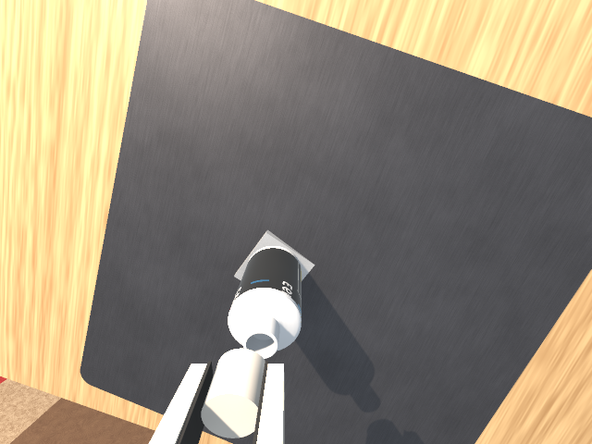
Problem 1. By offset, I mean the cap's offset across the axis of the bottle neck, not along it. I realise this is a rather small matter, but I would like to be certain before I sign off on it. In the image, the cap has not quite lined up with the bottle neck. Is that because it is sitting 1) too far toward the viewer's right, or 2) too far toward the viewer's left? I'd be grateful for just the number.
2
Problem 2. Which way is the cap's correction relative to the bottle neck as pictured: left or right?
Right
